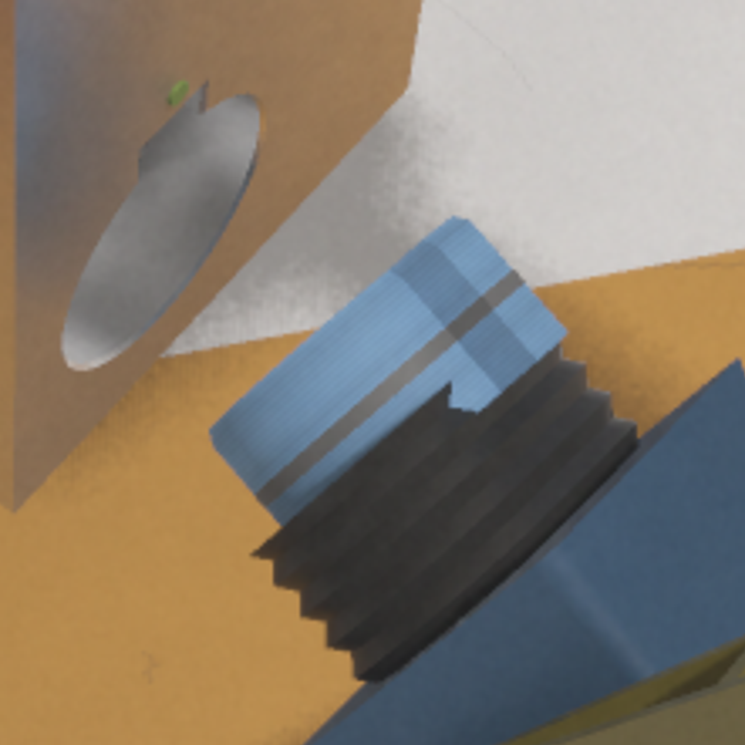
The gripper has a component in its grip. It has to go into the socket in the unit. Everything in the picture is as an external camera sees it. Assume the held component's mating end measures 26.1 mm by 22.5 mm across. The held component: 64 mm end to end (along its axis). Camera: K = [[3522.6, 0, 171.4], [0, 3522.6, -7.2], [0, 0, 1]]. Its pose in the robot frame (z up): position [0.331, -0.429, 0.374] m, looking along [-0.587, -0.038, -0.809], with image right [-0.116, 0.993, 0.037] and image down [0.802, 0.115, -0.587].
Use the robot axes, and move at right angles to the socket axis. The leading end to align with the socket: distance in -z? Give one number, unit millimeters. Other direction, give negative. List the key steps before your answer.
Move down in the image ≈ 0.0 mm, along [0.76, -0.47, -0.46]
Move away from the camera ≈ -3.8 mm, along [-0.39, 0.24, -0.89]
z: 0.0 × -0.46 + -3.8 × -0.89 = 3.4 mm
=> -3.4
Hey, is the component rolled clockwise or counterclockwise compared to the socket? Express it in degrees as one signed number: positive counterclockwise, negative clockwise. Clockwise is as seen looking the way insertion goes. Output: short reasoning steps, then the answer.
Across its leading end, its midline runs from (217, 427) to (422, 241)
Matched to the socket, that would run from (269, 384) to (369, 284)
So it's rolled about 31° clockwise
=> -31
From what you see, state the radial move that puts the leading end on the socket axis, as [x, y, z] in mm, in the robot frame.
[1.5, -0.9, 3.4]
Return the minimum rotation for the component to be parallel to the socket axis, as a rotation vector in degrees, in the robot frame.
[15, -9, 7]
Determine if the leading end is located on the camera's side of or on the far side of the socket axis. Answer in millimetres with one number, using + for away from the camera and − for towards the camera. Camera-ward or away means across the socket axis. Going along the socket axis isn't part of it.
3.8
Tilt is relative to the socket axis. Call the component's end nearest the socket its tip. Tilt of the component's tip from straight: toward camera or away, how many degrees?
Toward, 13°
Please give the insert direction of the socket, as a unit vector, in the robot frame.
[-0.53, -0.85, 0.00]
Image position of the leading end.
(317, 336)
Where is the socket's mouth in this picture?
(166, 232)
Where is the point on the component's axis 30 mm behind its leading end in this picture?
(585, 647)
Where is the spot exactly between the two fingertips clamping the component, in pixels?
(548, 711)
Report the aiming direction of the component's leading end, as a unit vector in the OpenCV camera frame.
[-0.65, -0.75, 0.13]
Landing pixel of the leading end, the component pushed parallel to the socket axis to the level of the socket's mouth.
(179, 241)
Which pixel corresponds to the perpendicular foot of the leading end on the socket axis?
(305, 329)
